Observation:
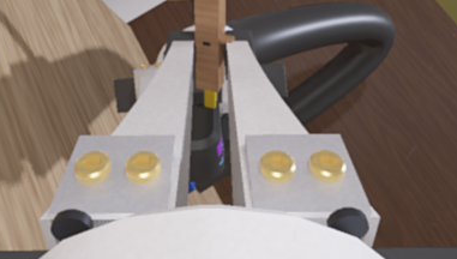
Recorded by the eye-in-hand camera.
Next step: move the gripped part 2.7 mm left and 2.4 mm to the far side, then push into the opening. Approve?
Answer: No. Tilt the gripped part's tail end 7° left, pivoting on its leading end. Roll it 21° counterclockwise, as seen from its tail end. Then make that move, and slide it straight in.
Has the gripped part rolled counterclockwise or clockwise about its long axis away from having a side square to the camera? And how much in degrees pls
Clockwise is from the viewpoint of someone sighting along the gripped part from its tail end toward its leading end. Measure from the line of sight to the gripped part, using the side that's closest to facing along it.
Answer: Unclear from this view: probably between 53° clockwise and 12° clockwise. I'd look again from closer, or from another side.
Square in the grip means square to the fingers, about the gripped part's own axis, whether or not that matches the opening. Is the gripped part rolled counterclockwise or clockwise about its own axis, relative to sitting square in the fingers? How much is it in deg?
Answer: Unclear from this view: probably between 38° clockwise and 4° counterclockwise. I'd look again from closer, or from another side.
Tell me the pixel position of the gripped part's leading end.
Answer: (210, 106)
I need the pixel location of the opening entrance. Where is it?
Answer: (202, 104)
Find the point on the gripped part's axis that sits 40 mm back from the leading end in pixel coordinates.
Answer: (210, 3)
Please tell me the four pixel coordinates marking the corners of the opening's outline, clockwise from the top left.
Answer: (196, 102), (208, 101), (208, 105), (196, 106)
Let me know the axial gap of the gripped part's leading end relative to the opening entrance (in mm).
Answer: 0.4 mm
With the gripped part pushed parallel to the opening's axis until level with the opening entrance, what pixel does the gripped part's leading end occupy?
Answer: (210, 106)
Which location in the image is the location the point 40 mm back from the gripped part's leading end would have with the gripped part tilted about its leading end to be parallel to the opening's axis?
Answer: (195, 4)
